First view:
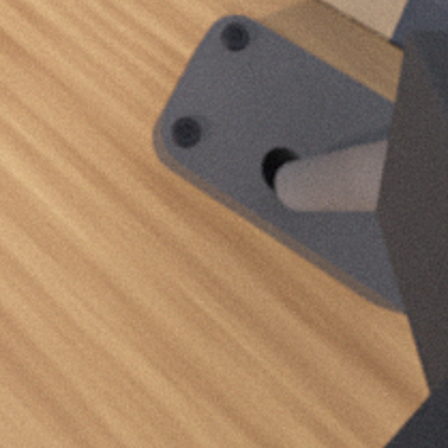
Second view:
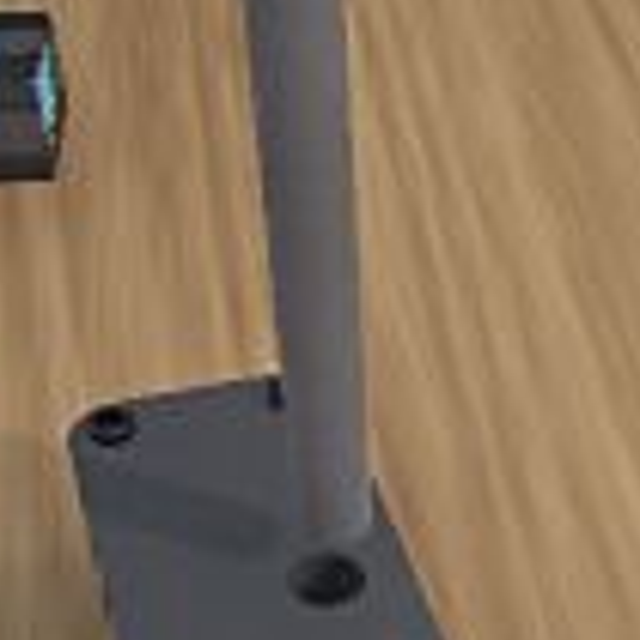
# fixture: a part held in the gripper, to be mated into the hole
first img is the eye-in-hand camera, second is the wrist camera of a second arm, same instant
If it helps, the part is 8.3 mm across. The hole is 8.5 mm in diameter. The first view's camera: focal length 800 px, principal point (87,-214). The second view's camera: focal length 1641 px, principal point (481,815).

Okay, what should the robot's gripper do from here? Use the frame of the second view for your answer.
Move the part 1 mm left and 3 mm towards the camera. Then guide it straight in.
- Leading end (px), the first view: (297,185)
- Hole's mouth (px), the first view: (283,170)
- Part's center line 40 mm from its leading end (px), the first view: (364,178)
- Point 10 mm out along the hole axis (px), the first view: (294,168)
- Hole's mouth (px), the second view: (326,579)
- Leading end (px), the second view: (334,518)
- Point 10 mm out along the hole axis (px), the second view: (320,508)
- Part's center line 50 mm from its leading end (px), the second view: (298,60)
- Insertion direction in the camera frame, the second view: [-0.02, 0.63, 0.78]
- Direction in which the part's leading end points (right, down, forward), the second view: [-0.01, 0.63, 0.78]
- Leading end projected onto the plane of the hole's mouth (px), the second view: (337,561)
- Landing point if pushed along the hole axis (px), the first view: (289,186)

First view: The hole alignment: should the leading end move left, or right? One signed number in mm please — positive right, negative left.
-1

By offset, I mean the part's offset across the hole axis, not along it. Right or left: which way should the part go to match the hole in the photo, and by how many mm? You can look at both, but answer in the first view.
Left, 1 mm
